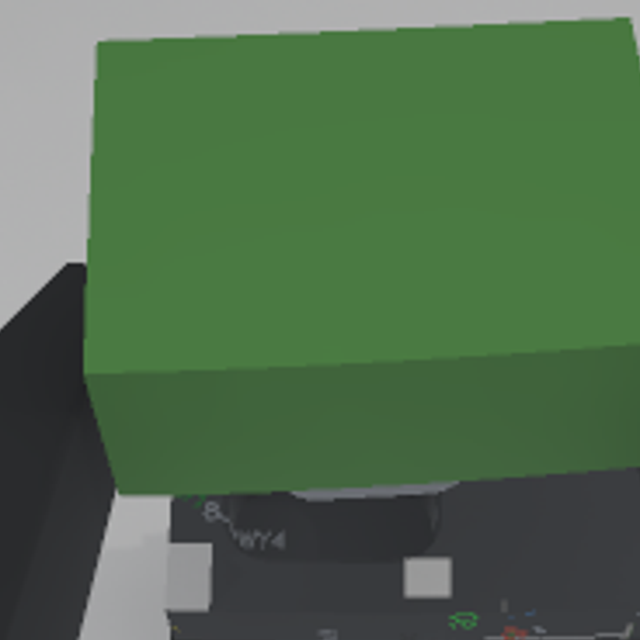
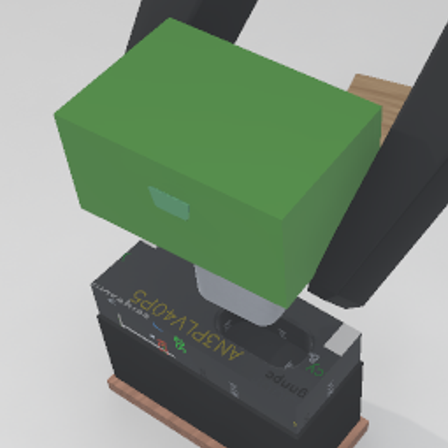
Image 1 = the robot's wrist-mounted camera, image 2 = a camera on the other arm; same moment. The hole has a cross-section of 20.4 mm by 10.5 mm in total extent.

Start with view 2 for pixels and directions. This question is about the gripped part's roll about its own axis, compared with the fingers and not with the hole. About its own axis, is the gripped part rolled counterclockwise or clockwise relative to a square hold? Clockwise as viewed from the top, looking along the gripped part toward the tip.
counterclockwise
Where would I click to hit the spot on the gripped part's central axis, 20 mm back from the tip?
(234, 227)
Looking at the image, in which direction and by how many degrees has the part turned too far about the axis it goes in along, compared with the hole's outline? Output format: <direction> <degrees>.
counterclockwise 4
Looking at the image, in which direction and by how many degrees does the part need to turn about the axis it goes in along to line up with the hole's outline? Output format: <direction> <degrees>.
clockwise 4
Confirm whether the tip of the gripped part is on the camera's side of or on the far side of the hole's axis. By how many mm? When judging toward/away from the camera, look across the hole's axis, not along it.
1.7 mm to the far side
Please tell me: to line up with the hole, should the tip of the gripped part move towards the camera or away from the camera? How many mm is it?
1.7 mm towards
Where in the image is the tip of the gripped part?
(242, 298)
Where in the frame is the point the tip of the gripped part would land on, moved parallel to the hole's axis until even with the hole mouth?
(245, 326)
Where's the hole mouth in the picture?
(264, 331)
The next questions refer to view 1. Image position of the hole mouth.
(332, 508)
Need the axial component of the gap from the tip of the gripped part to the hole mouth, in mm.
9.1
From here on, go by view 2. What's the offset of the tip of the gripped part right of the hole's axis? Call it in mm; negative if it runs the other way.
-3.6
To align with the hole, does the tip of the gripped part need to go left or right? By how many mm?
3.6 mm right
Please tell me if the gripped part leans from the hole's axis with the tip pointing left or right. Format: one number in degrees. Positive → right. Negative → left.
0
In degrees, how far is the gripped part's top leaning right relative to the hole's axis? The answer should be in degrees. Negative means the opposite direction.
0
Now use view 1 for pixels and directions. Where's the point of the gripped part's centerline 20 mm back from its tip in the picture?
(374, 361)
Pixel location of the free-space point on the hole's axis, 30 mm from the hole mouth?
(328, 369)
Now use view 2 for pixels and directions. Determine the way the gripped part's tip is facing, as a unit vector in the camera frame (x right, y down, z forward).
[-0.06, 0.59, 0.80]
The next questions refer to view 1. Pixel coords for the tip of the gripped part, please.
(371, 460)
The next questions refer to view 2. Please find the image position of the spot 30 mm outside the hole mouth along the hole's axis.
(255, 229)
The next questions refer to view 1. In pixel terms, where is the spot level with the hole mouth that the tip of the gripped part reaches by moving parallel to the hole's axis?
(370, 498)
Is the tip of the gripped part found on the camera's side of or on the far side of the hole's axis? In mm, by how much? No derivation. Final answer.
1.2 mm to the far side
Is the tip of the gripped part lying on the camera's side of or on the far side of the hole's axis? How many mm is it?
1.2 mm to the far side
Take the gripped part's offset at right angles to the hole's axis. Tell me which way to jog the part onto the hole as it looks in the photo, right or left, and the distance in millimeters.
Left, 3.8 millimeters
